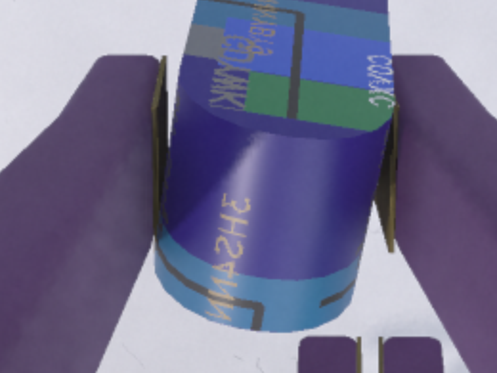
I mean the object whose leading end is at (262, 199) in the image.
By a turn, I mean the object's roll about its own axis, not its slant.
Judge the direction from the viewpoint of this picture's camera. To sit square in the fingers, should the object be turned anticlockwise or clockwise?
Anticlockwise

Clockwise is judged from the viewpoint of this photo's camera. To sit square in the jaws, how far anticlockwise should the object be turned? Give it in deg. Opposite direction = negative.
4

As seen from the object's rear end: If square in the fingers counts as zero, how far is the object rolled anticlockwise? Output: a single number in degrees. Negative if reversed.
-4

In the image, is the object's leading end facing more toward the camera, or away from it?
Away

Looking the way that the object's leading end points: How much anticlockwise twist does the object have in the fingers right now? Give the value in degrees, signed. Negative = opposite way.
-4
